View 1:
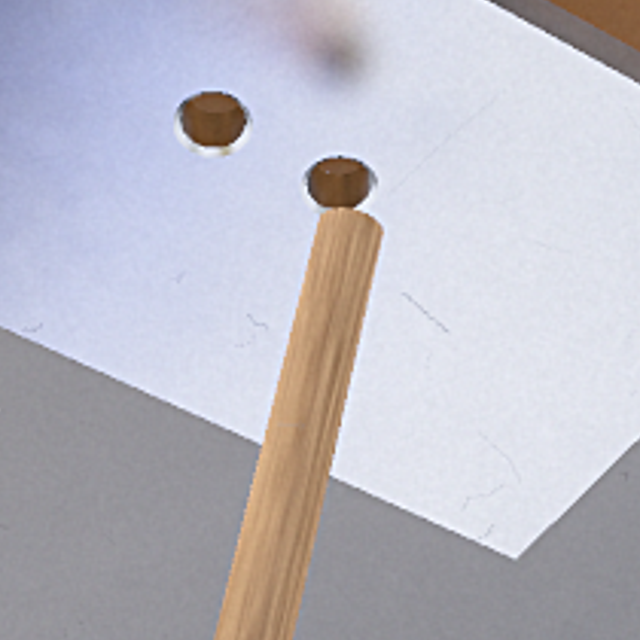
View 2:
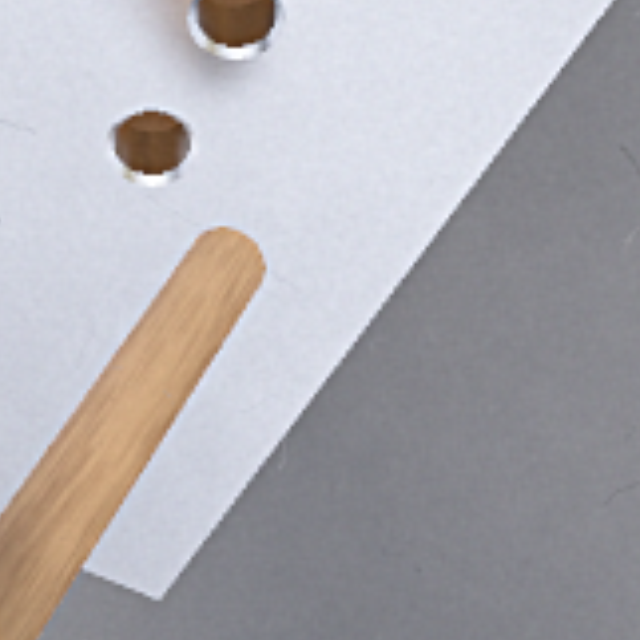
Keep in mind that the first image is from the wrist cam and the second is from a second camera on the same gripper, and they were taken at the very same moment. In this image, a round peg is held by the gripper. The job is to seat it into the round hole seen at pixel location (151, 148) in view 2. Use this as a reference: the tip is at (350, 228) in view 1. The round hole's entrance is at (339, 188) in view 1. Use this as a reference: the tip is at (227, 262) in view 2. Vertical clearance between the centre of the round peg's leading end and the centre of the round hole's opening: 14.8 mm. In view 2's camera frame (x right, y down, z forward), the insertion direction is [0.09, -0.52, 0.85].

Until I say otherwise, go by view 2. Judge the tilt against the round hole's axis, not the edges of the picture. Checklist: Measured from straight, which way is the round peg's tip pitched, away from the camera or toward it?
The tip is pitched 11° away from the camera.
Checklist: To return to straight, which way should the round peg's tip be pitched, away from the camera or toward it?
The tip should be pitched 11° toward the camera.
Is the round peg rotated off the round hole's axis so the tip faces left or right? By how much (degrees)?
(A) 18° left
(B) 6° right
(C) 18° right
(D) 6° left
C
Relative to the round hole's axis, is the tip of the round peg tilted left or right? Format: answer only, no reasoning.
Right
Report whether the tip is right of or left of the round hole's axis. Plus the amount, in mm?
6.1 mm right
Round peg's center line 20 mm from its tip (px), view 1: (306, 412)
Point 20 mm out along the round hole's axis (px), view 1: (341, 314)
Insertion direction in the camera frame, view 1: [0.05, -0.62, 0.78]
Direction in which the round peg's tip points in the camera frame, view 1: [0.23, -0.81, 0.53]
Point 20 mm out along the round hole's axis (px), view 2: (149, 299)
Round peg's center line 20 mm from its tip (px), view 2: (145, 385)
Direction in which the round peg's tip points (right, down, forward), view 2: [0.40, -0.33, 0.86]
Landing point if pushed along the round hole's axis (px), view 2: (224, 152)
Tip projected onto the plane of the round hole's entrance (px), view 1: (348, 138)
